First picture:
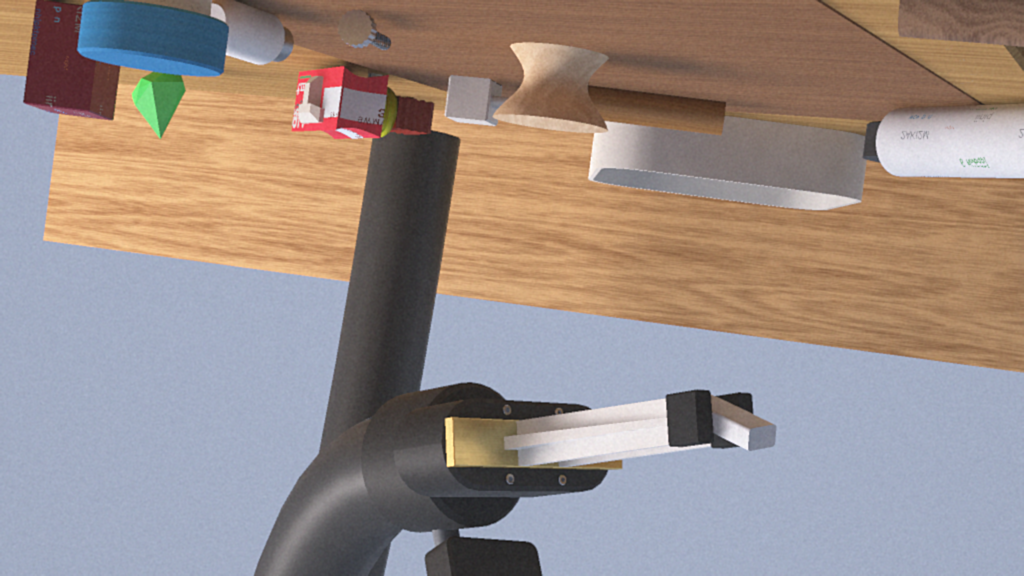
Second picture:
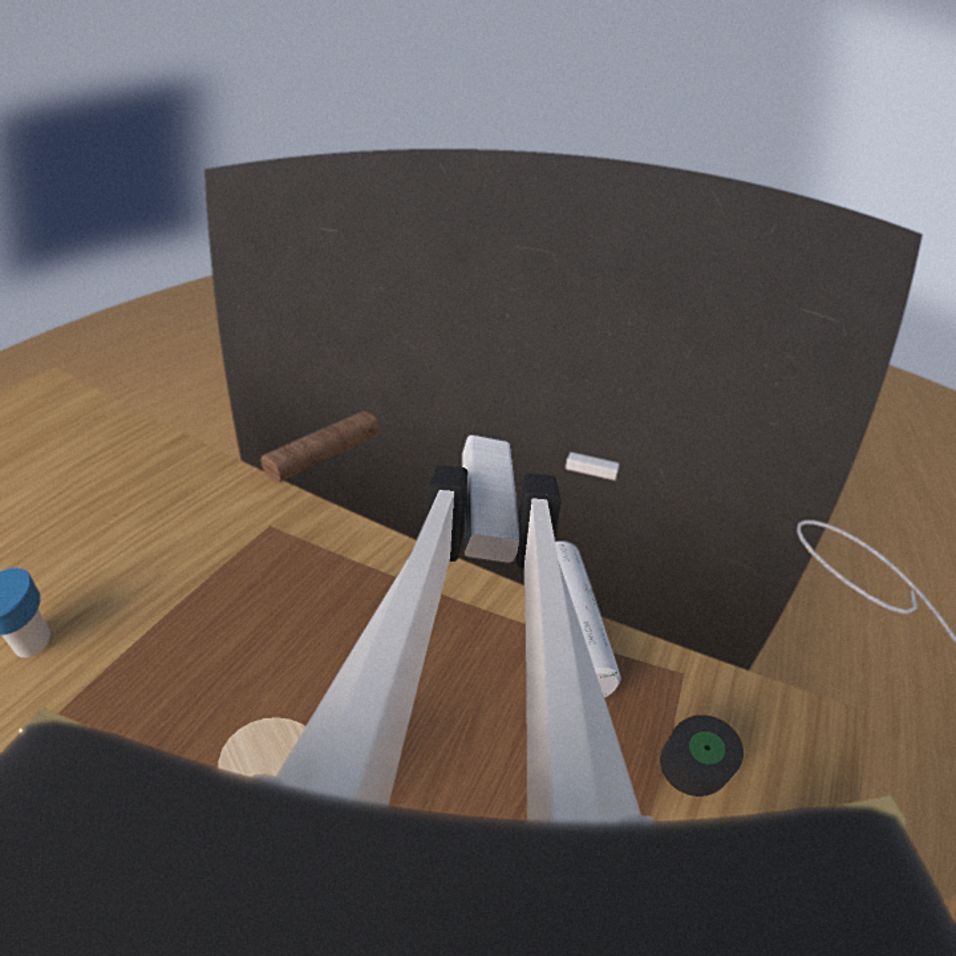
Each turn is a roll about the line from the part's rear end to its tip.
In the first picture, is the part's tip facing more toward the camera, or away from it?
Toward
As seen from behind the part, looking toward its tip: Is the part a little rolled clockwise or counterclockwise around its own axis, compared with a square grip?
Clockwise
